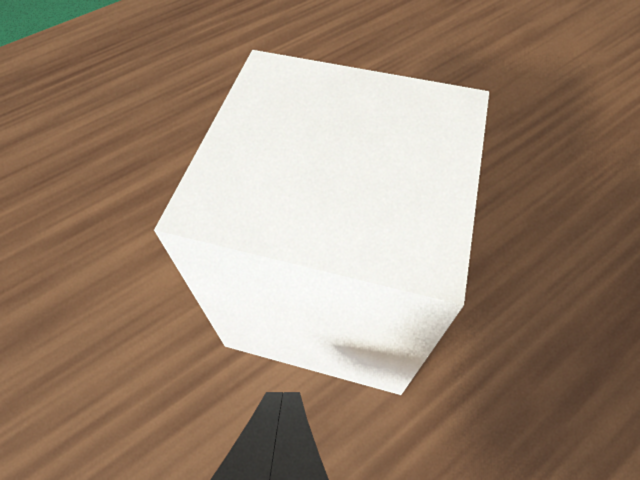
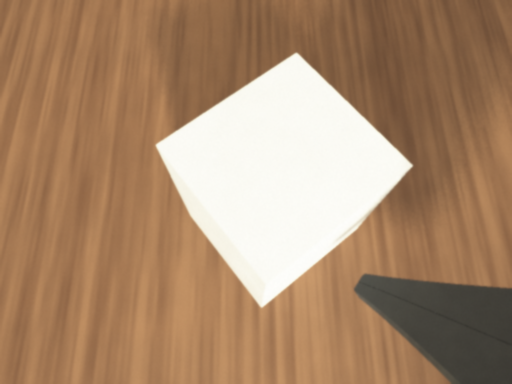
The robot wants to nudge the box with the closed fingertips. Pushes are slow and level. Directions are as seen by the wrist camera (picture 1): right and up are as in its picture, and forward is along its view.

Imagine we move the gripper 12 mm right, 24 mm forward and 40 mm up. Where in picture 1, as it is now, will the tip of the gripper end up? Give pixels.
[328, 240]

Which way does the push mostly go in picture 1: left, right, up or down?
up

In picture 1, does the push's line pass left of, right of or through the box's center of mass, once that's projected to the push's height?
Through it

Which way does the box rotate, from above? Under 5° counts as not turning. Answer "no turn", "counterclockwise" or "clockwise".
no turn
